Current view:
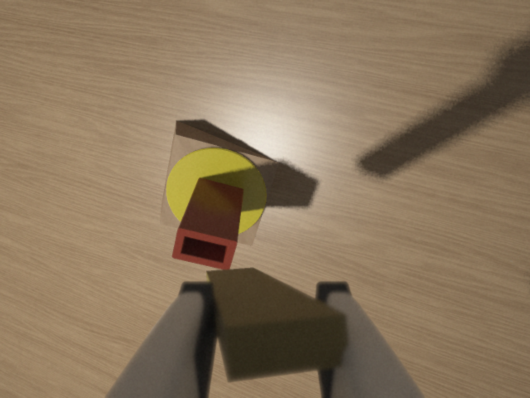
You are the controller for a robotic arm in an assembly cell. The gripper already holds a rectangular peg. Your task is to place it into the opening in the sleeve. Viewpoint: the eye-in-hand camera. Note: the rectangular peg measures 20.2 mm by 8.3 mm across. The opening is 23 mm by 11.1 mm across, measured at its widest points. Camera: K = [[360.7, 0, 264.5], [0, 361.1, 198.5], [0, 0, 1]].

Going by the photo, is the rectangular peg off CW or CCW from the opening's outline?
It's off 16.0° CCW.
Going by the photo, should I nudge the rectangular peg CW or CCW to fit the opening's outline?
Nudge it 16.0° CW.
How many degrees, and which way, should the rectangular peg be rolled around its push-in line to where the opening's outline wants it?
16.0° clockwise.
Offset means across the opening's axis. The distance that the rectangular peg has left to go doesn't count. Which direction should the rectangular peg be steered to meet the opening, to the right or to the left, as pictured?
It should be steered to the left.
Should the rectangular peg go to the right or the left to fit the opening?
It should go to the left.
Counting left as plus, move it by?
14.7 mm
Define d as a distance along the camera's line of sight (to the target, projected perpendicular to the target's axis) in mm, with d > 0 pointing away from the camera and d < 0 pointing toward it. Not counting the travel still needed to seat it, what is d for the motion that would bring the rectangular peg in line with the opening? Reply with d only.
14.0
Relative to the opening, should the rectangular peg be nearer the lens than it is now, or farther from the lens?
Farther
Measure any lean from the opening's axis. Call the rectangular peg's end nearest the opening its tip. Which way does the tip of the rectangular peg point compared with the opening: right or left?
Left
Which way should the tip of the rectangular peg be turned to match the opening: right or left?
Right
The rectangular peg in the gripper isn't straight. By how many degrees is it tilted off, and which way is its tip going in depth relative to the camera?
34.7°, tip away from the camera
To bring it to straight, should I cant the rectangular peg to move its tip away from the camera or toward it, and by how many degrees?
Tip toward the camera, 34.7°
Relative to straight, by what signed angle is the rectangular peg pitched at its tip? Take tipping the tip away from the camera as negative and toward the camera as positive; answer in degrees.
-34.7°
